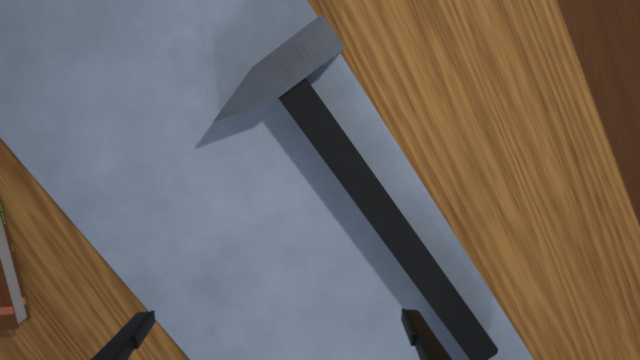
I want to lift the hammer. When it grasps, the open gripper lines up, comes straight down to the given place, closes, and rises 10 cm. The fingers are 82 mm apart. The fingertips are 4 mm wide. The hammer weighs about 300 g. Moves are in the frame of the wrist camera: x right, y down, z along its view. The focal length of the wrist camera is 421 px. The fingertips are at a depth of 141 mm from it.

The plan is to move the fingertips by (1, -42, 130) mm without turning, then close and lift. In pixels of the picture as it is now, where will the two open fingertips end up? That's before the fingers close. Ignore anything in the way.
(235, 184) and (363, 184)

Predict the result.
A finger hits the hammer on the way in.
